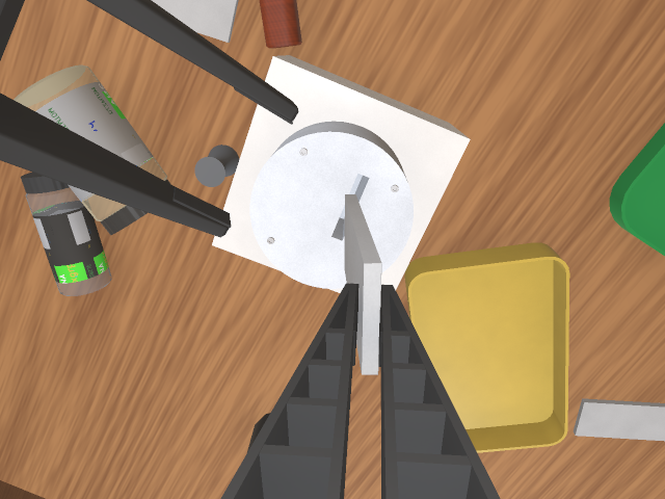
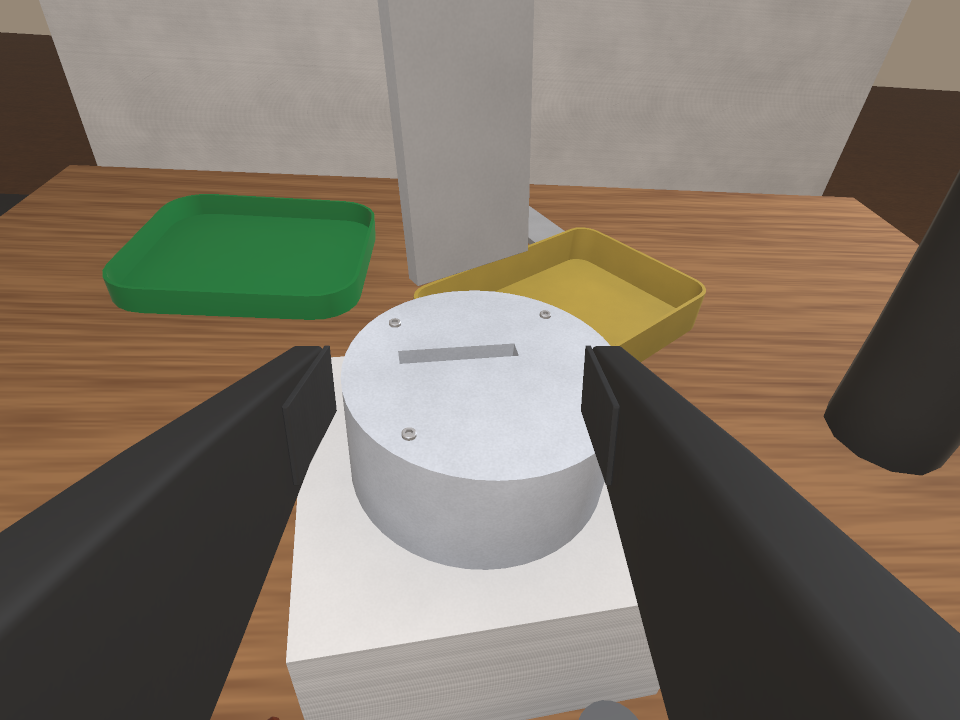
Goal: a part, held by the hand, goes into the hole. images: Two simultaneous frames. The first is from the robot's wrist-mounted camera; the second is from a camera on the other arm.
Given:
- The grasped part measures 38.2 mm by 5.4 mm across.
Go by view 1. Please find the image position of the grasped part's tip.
(350, 232)
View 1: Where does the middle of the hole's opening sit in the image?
(349, 208)
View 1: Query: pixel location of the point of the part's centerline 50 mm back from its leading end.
(358, 266)
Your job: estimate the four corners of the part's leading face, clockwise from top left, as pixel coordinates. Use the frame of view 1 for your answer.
(344, 194), (356, 194), (354, 268), (344, 268)
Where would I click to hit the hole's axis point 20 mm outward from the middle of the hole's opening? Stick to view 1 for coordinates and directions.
(349, 219)
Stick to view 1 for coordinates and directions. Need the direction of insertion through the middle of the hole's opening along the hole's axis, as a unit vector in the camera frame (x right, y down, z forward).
[0.04, -0.37, 0.93]
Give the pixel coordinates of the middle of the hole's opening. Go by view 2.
(458, 353)
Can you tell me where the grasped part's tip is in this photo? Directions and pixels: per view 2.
(470, 264)
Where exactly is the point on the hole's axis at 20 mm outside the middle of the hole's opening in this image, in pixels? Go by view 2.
(461, 302)
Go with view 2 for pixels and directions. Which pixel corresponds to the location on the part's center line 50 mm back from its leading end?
(463, 82)
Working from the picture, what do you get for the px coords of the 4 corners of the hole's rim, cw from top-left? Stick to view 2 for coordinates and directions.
(398, 350), (514, 343), (518, 355), (399, 363)
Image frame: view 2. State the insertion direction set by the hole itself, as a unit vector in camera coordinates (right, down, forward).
[-0.07, 0.78, 0.62]
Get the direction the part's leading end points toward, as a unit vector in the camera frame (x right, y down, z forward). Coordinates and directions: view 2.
[0.02, 0.80, 0.59]
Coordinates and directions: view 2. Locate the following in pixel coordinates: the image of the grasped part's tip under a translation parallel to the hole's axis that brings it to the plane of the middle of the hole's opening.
(465, 350)
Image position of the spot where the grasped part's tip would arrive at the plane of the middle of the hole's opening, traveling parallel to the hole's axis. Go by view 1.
(350, 212)
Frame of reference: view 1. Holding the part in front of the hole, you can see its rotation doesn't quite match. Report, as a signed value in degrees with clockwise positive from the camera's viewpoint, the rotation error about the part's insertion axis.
-21.5 degrees
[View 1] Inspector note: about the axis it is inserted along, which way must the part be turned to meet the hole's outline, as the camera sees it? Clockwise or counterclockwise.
clockwise
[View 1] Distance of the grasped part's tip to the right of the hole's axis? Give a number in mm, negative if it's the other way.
0.6
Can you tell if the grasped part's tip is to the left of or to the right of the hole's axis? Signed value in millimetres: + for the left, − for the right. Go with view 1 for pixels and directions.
-0.6
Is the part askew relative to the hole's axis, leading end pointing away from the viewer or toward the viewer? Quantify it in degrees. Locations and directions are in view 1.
away, 3.5°
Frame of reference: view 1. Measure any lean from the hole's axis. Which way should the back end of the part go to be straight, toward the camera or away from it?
Away from the camera, by 3.5°.
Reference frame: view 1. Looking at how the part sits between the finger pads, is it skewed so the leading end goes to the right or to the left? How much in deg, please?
left, 6.6°
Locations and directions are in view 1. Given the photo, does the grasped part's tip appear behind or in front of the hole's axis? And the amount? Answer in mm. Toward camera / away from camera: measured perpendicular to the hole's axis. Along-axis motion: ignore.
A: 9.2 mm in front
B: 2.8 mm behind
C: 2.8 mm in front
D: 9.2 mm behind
B
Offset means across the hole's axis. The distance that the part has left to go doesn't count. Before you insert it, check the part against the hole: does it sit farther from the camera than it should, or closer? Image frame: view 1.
Farther
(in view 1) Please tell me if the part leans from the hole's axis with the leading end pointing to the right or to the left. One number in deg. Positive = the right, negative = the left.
-4.5
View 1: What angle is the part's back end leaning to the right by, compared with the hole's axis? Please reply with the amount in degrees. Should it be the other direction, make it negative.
4.5
